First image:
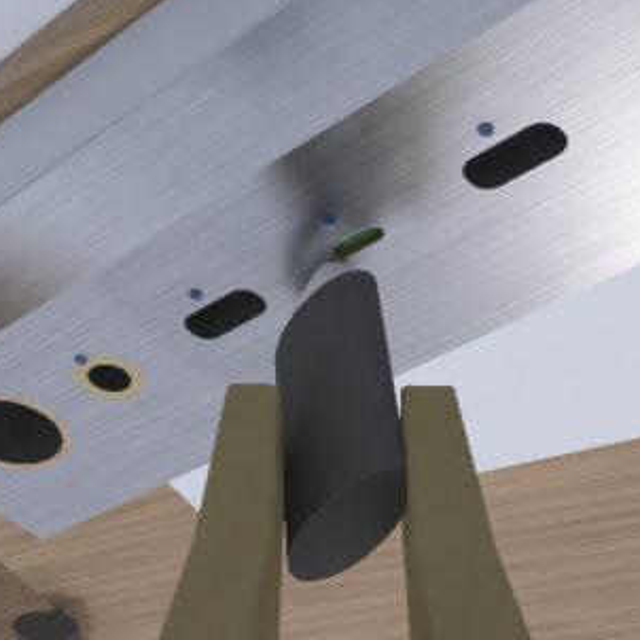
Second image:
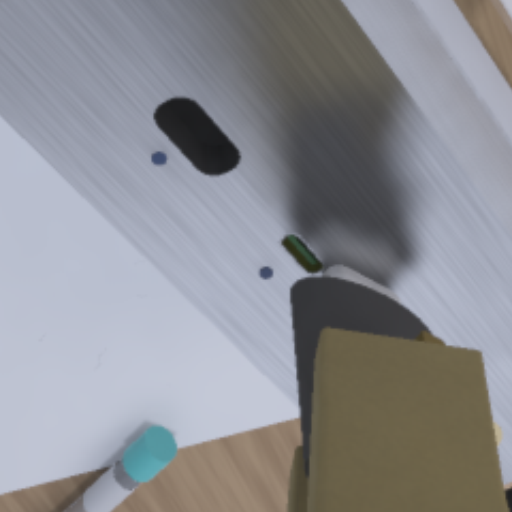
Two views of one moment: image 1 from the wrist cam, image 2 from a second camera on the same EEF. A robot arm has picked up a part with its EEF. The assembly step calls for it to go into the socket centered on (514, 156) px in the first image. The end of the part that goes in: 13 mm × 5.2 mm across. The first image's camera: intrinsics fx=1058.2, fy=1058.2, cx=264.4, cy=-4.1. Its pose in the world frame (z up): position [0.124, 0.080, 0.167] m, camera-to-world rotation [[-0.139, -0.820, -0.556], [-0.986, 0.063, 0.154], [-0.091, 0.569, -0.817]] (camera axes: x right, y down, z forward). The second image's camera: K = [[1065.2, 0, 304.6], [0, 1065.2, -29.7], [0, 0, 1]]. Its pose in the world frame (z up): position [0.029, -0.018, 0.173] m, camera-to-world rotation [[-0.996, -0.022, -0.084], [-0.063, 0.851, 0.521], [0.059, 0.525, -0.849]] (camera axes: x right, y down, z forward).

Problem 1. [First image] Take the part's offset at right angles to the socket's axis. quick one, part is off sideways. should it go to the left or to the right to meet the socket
to the right

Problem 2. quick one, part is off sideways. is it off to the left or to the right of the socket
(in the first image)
to the left
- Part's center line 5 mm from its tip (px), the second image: (363, 316)
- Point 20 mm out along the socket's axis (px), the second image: (193, 256)

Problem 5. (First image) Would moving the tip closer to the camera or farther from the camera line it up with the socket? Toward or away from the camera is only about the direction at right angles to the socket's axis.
Closer

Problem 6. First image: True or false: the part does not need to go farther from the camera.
True
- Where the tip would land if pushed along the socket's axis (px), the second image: (358, 284)

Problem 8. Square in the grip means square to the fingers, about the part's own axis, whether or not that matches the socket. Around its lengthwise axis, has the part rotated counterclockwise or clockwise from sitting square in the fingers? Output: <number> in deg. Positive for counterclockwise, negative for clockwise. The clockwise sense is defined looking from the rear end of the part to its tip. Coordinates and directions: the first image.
-27

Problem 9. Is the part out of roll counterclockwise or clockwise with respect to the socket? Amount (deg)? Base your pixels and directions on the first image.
Counterclockwise, 23°

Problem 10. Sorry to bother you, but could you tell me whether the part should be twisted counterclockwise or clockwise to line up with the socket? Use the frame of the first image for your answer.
Clockwise
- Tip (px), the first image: (321, 292)
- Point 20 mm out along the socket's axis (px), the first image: (533, 284)
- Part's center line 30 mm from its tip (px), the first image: (344, 497)
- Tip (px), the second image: (359, 291)

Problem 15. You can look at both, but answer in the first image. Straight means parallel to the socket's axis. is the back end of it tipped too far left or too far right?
right

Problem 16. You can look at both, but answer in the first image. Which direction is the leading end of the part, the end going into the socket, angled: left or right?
left
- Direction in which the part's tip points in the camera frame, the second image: [-0.07, -0.40, 0.91]
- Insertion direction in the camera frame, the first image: [0.09, -0.57, 0.82]
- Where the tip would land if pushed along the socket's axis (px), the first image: (321, 284)

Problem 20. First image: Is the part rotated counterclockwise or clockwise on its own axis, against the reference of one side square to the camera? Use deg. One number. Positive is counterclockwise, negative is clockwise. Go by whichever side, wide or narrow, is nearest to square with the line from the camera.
-30
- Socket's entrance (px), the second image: (197, 137)
